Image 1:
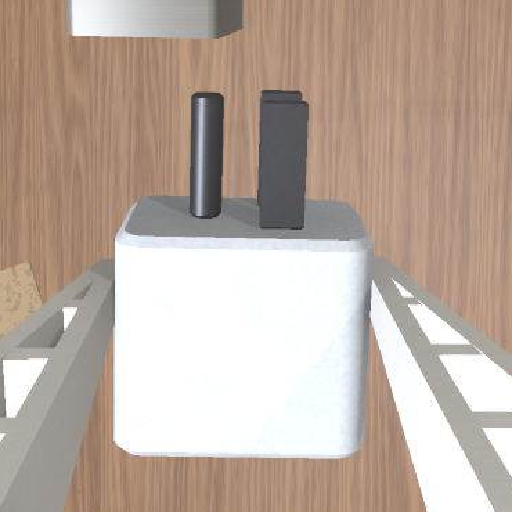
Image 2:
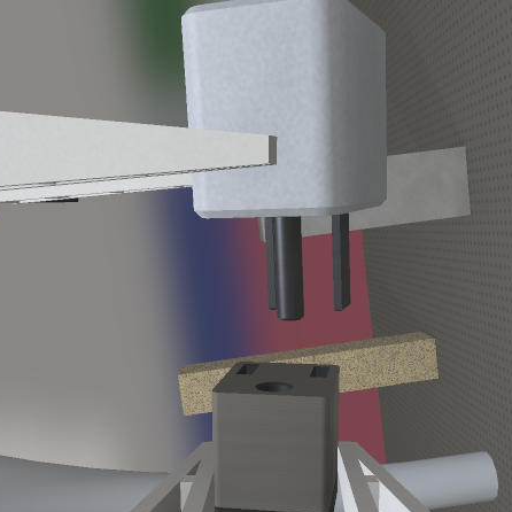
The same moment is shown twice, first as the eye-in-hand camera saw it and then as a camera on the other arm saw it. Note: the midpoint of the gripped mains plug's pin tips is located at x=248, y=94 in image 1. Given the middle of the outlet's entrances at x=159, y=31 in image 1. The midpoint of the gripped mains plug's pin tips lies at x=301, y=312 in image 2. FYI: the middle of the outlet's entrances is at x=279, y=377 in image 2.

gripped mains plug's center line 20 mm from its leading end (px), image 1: x=244, y=228
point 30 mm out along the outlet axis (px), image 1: x=162, y=232
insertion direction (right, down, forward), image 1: [0.01, -0.98, -0.18]
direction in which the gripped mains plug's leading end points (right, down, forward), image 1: [0.03, -0.99, -0.15]
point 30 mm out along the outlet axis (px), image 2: x=279, y=195
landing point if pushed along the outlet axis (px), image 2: x=300, y=361
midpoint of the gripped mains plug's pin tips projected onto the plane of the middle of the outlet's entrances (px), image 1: x=248, y=32
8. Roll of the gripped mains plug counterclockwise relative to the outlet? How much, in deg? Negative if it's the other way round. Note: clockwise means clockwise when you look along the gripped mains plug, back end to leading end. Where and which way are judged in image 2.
-11
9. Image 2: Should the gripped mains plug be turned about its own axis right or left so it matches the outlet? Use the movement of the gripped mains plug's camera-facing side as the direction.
right
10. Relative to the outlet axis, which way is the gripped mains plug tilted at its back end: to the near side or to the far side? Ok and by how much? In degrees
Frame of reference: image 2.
near side, 1°
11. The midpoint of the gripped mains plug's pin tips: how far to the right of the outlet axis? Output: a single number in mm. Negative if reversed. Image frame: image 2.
3.7
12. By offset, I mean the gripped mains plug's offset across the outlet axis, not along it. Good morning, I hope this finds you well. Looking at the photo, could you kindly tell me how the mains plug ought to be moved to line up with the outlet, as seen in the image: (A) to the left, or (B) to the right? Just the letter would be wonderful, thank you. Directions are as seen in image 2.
A
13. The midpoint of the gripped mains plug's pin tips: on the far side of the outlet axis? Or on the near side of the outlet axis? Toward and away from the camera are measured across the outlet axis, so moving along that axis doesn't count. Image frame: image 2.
far side
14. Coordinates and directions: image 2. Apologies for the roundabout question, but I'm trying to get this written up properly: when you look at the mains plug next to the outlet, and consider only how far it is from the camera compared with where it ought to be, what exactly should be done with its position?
Move it closer to the camera
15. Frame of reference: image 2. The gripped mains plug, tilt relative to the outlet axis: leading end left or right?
right
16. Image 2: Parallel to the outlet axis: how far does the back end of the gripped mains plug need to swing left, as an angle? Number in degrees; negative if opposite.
-2
